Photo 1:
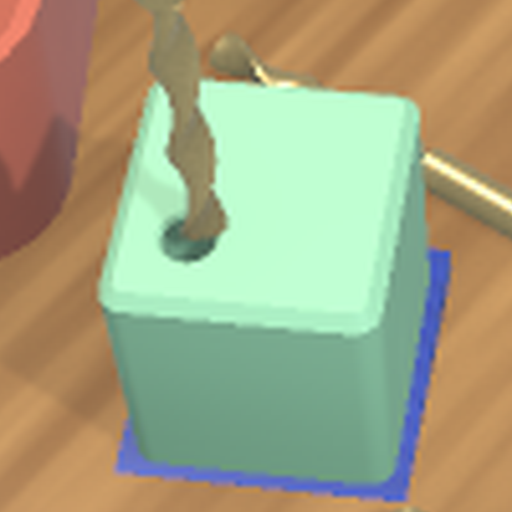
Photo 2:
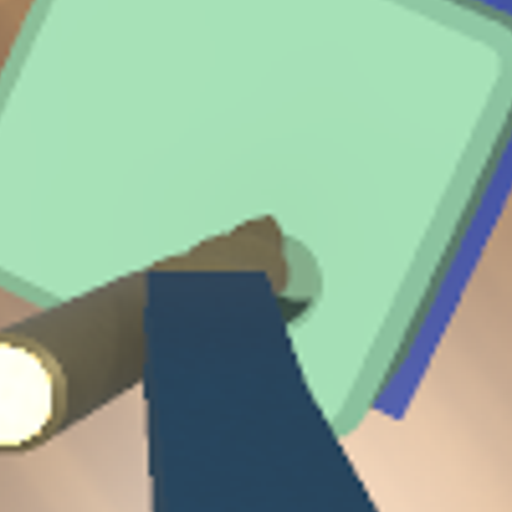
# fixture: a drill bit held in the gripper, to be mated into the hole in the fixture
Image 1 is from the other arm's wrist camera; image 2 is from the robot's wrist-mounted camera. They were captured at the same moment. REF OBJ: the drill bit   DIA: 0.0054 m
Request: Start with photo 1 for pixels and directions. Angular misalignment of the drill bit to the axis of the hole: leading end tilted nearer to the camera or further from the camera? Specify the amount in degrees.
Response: nearer, 1°
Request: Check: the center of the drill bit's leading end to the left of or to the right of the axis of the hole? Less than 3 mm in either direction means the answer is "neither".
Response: neither
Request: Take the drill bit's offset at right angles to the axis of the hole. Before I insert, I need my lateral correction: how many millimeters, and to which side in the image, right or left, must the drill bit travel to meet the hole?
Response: 2.0 mm, left
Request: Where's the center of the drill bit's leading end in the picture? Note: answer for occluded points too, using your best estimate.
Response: [205, 230]
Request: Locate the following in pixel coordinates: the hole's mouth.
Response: [188, 237]
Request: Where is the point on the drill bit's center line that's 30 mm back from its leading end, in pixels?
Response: [169, 37]
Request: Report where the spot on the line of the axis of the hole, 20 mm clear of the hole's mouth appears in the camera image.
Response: [164, 116]
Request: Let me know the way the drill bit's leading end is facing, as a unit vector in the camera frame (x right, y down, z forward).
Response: [0.06, 0.50, 0.87]
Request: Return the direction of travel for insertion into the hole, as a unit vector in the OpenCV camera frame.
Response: [0.05, 0.48, 0.88]
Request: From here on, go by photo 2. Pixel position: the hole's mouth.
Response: [270, 283]
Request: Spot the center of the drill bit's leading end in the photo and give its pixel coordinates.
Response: [266, 254]
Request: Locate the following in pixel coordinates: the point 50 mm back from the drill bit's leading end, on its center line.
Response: [89, 350]
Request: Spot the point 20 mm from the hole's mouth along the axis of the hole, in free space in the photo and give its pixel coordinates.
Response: [220, 318]
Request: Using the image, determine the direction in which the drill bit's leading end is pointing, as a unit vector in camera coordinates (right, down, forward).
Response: [0.25, 0.10, 0.96]
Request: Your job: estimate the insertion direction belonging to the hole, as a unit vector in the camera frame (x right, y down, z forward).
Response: [0.23, 0.10, 0.97]
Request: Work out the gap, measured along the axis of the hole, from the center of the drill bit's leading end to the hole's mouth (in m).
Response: 0.0002 m
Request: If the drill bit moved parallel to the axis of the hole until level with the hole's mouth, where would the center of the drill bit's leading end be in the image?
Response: [267, 254]
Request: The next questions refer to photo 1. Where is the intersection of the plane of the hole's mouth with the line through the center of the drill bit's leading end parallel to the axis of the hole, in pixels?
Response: [205, 231]
